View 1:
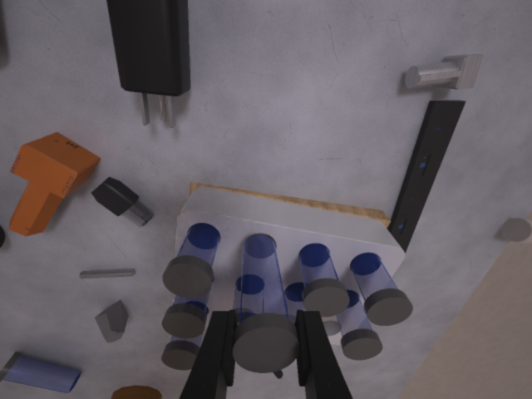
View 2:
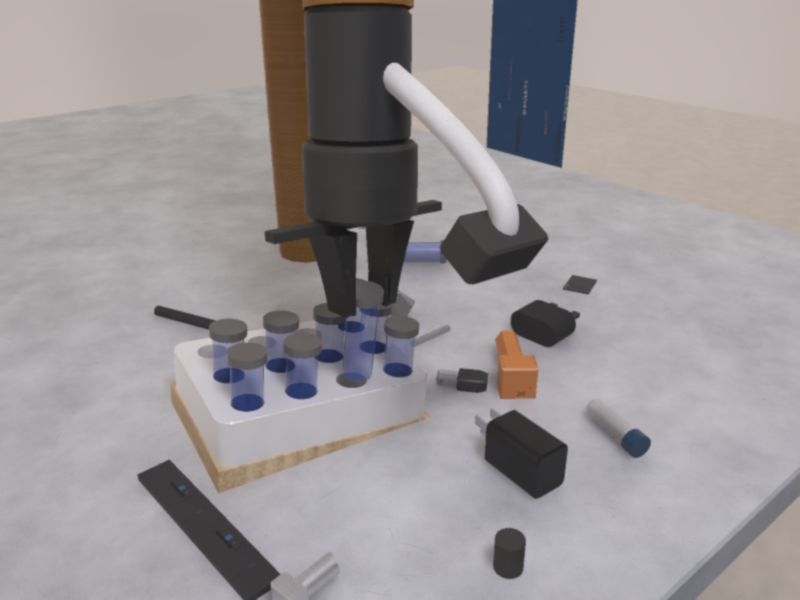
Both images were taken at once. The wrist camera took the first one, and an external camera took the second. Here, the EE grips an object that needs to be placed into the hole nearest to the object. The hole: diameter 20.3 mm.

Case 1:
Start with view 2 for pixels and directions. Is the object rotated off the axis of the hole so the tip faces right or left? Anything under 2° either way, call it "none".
none
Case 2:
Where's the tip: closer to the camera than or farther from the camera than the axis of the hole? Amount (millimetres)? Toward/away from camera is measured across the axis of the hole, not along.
2.9 mm closer
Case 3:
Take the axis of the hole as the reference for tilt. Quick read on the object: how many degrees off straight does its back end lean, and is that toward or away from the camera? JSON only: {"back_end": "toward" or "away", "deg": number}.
{"back_end": "toward", "deg": 7}
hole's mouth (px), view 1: (260, 246)
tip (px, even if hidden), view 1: (259, 248)
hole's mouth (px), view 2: (351, 380)
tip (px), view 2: (356, 373)
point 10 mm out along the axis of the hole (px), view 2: (352, 366)
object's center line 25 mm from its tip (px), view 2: (359, 341)
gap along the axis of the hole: 6.8 mm
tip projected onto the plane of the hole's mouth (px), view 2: (356, 382)
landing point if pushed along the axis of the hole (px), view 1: (259, 240)
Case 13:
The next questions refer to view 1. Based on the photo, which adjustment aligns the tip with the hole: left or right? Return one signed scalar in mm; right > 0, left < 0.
0.7
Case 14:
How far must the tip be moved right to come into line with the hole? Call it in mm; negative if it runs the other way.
0.7
